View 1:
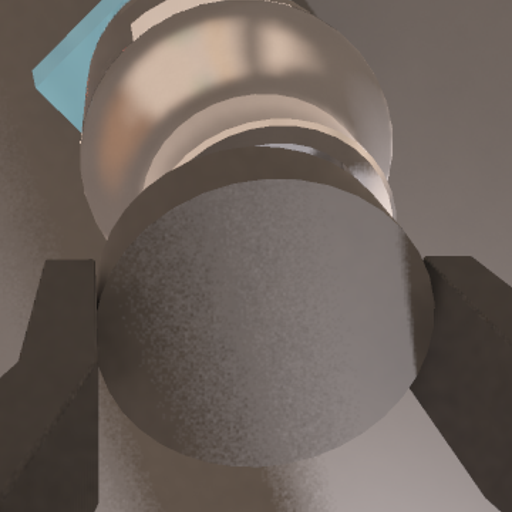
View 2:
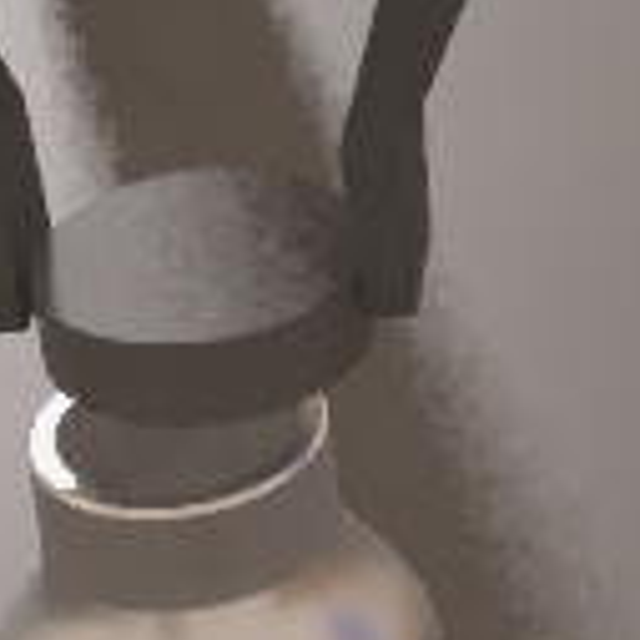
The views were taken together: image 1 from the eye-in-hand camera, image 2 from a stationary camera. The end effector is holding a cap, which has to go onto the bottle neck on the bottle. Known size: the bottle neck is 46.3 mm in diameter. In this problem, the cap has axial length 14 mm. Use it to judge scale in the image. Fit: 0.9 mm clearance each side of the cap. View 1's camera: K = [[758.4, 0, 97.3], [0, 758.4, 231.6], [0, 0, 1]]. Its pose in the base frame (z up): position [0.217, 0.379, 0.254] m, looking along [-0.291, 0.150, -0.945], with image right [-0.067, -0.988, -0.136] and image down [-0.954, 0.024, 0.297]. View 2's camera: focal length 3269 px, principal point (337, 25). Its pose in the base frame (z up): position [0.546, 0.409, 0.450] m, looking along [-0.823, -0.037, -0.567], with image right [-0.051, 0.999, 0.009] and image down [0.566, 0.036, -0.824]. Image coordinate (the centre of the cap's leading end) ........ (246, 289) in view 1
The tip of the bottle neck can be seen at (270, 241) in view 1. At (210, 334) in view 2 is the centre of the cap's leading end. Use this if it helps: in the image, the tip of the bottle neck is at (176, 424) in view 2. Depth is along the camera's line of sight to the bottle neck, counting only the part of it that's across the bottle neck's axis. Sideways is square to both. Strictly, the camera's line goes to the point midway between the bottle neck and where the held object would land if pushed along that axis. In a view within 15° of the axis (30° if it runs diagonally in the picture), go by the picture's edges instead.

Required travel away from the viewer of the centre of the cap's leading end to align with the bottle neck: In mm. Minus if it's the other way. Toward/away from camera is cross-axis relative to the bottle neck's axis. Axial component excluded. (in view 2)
-0.2
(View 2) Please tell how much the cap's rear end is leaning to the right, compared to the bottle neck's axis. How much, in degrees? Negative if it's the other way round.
0
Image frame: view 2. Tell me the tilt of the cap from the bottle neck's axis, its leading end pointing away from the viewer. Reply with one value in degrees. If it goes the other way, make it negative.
0
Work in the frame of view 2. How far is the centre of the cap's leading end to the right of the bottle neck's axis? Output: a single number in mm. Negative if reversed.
7.0
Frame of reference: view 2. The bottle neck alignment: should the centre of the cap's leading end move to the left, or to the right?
Left
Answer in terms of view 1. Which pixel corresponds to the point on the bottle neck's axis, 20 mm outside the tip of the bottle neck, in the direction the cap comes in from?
(294, 295)
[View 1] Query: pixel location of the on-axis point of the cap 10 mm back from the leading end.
(257, 321)
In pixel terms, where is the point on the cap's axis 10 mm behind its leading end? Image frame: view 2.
(202, 277)
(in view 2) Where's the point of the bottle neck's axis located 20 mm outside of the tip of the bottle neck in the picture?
(160, 312)
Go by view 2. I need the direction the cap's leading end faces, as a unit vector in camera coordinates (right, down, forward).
[0.10, 0.89, 0.44]
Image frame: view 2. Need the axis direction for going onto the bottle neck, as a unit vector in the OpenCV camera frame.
[0.10, 0.89, 0.44]
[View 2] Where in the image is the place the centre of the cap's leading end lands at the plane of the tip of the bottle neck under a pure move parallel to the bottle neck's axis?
(221, 417)
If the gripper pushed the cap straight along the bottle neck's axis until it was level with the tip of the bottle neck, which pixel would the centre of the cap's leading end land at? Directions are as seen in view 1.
(233, 250)
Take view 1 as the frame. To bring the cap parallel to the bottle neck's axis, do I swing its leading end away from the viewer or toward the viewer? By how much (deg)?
0 degrees
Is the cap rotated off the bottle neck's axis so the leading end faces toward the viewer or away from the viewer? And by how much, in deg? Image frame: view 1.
0 degrees
